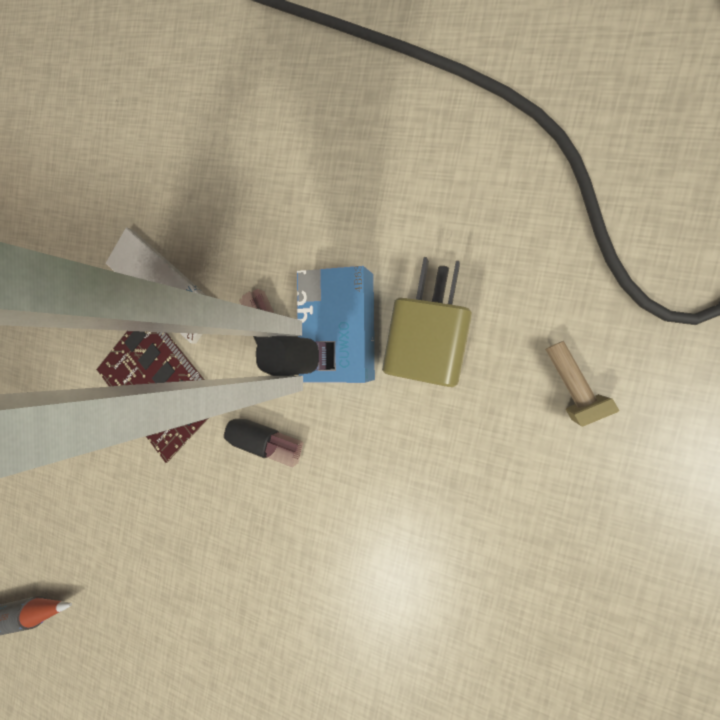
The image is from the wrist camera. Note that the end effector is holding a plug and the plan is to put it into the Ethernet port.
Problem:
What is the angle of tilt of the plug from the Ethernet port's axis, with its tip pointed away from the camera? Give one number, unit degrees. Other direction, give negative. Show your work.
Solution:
If it were straight, the plug would be seen about 23° from end-on
It's seen about 23° from end-on
Its tail end leans 23 - 23 = 0°
So: 0
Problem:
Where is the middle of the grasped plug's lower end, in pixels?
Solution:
[318, 356]
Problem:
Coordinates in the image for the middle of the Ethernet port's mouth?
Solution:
[326, 355]
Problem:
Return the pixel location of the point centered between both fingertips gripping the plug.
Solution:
[288, 355]
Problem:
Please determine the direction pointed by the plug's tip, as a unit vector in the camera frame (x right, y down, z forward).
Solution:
[0.28, -0.01, 0.96]
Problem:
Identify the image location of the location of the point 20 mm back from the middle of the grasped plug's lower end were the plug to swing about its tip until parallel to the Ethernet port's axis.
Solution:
[297, 356]
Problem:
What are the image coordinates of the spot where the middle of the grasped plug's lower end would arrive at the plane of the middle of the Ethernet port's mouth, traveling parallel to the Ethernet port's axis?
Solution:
[324, 356]
